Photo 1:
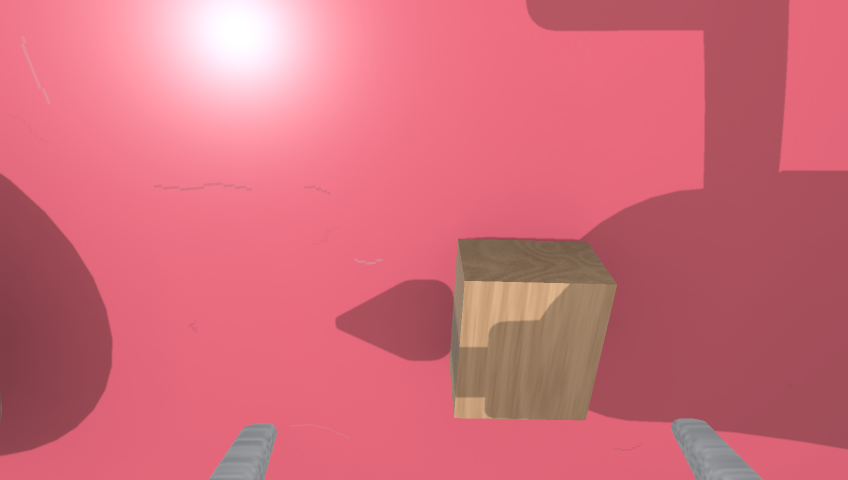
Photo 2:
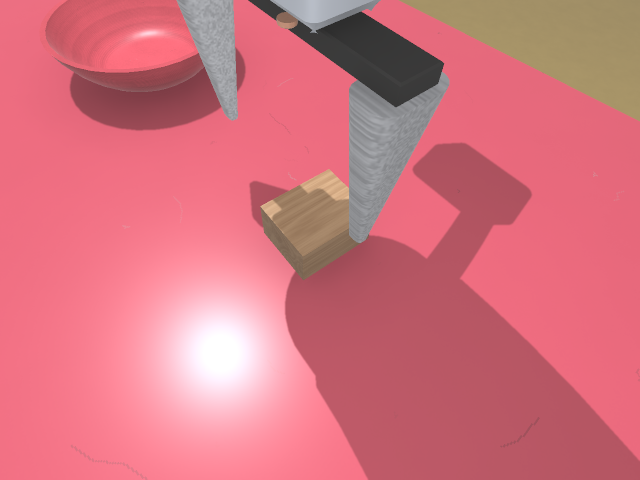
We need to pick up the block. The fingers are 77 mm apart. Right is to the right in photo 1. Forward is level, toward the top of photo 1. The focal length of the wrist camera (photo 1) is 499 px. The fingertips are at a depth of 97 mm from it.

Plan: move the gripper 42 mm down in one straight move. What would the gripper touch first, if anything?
The table
